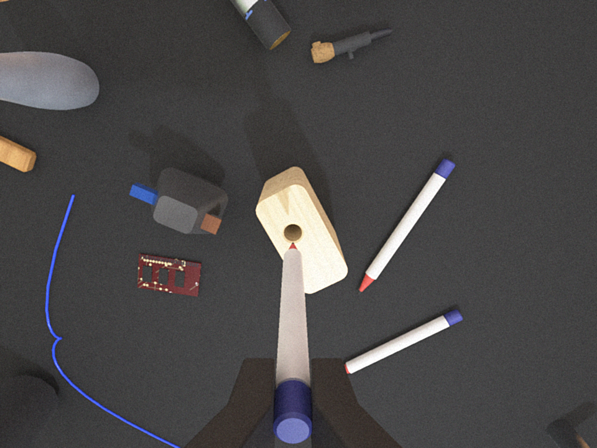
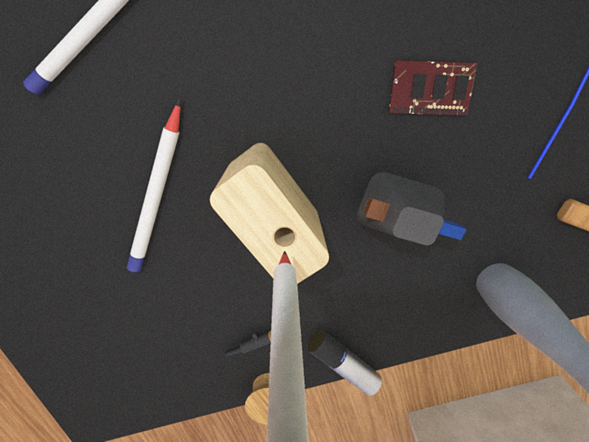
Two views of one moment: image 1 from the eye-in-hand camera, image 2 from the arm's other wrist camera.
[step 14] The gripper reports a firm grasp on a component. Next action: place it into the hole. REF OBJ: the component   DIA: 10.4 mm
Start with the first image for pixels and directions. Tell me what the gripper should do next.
It's lined up and straight, so push it straight in.
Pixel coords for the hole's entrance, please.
(292, 233)
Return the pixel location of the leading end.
(292, 242)
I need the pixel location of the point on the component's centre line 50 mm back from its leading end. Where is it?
(292, 280)
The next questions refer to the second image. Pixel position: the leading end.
(284, 251)
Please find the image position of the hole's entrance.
(284, 238)
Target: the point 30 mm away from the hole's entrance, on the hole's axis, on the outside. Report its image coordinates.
(284, 263)
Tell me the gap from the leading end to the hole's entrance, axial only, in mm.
17 mm
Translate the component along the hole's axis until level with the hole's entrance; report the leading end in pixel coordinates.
(284, 238)
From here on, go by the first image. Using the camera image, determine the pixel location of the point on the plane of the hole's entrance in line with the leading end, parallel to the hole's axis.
(292, 233)
